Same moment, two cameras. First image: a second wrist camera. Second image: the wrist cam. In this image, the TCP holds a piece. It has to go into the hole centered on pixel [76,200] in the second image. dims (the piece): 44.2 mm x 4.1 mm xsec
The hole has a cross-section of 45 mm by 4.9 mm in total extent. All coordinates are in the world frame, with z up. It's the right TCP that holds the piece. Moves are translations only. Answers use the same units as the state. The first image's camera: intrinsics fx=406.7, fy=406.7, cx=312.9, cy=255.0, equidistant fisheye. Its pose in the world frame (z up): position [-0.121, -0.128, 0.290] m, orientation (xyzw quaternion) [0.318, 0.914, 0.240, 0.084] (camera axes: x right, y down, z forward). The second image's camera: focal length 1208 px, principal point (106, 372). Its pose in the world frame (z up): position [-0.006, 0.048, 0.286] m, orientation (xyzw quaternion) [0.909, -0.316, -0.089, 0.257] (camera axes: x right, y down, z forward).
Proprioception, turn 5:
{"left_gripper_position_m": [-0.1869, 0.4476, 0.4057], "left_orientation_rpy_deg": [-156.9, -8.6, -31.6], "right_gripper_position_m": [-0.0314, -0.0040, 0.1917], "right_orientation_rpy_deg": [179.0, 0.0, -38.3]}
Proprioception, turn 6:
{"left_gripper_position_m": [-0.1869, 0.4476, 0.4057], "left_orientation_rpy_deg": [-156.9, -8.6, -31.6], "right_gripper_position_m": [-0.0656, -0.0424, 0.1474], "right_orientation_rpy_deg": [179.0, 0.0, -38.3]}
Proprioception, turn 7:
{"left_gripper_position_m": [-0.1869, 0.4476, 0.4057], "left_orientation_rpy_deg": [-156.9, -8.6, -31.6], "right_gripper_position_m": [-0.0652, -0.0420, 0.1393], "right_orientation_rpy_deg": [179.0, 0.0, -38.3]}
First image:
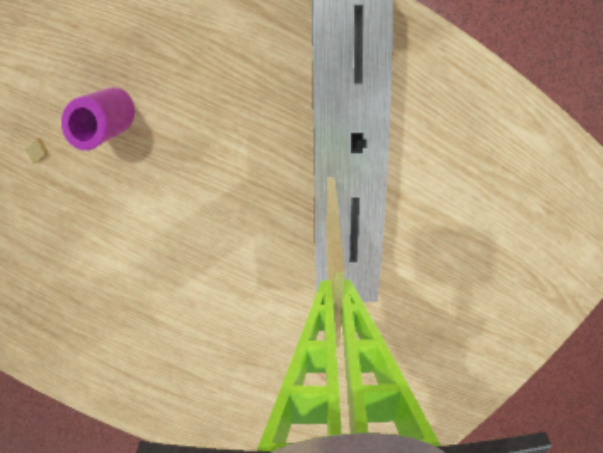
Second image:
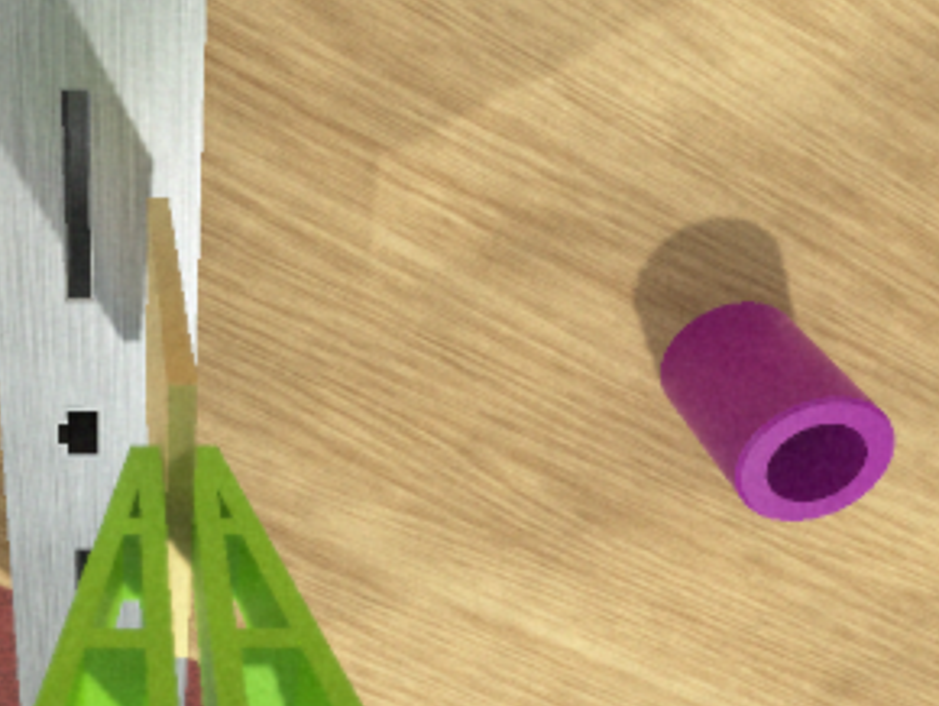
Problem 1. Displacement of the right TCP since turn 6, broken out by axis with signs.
[0.0004, 0.0004, -0.0081]
